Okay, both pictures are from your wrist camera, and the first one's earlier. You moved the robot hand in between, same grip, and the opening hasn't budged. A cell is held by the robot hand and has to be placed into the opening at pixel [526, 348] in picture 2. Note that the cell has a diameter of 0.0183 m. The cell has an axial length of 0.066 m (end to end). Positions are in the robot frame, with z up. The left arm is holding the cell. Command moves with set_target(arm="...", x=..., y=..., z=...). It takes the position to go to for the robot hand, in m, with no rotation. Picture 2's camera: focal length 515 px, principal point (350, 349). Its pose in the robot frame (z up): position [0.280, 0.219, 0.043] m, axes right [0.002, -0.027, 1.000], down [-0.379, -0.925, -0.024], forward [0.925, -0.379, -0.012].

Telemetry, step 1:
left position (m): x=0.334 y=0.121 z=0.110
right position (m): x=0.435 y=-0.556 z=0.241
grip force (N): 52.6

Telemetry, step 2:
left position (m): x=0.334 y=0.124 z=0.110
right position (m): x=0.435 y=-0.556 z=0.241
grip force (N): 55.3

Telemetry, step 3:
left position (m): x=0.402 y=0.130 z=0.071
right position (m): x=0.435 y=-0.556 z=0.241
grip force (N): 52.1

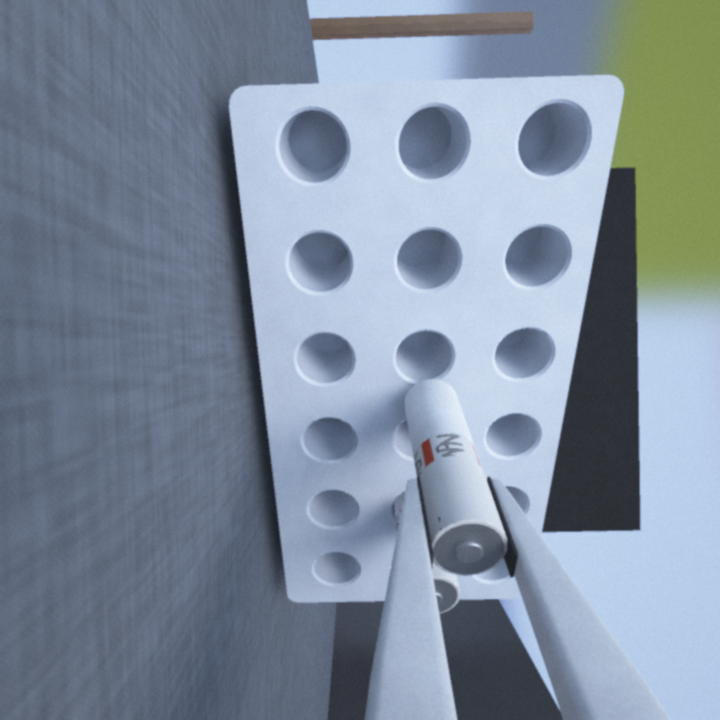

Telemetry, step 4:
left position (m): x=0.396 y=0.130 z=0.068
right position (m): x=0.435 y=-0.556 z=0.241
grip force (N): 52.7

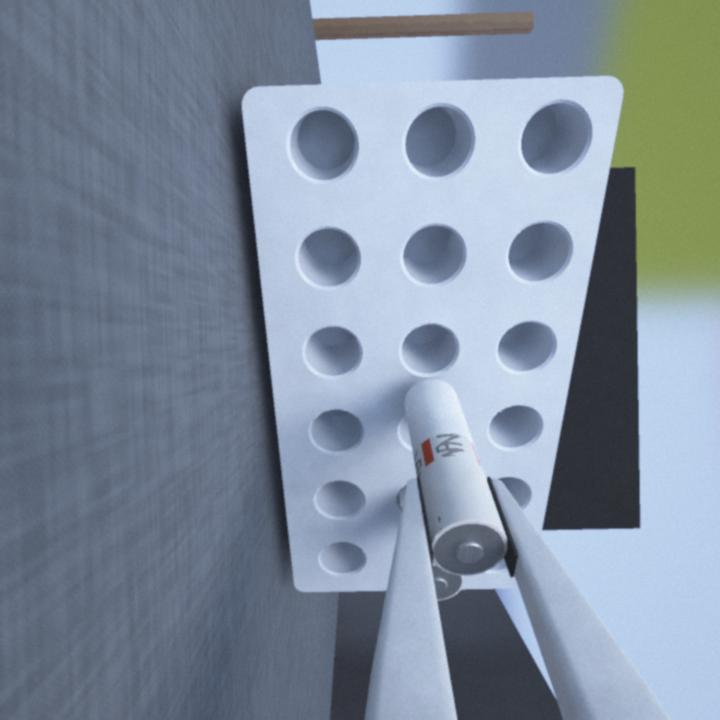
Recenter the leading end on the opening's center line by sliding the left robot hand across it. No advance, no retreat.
set_target(arm="left", x=0.395, y=0.146, z=0.101)
